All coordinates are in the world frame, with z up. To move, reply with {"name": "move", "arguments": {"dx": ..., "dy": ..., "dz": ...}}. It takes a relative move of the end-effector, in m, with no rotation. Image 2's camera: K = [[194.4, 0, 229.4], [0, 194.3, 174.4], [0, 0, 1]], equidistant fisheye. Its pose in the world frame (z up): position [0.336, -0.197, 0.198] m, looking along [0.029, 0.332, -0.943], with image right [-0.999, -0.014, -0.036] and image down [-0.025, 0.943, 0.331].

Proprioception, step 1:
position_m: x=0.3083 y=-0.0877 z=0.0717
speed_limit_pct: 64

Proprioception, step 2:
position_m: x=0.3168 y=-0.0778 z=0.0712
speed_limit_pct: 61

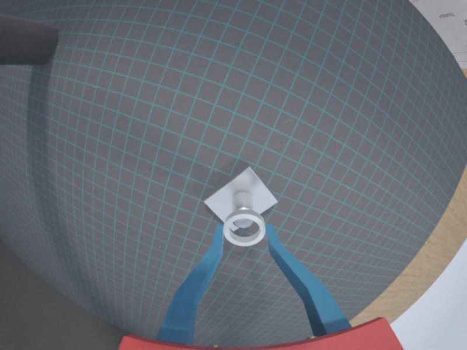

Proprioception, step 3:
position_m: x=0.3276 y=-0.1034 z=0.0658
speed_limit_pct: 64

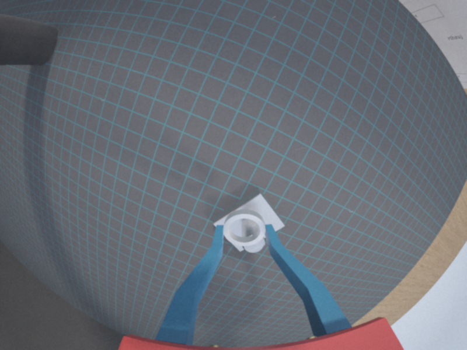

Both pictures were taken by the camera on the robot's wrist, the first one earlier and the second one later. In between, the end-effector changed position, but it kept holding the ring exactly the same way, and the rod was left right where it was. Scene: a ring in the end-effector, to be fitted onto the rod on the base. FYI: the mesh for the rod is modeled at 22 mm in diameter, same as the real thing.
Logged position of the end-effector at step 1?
x=0.3083 y=-0.0877 z=0.0717
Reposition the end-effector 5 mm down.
{"name": "move", "arguments": {"dx": 0.0000, "dy": 0.0000, "dz": -0.0050}}
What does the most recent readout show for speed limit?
64%
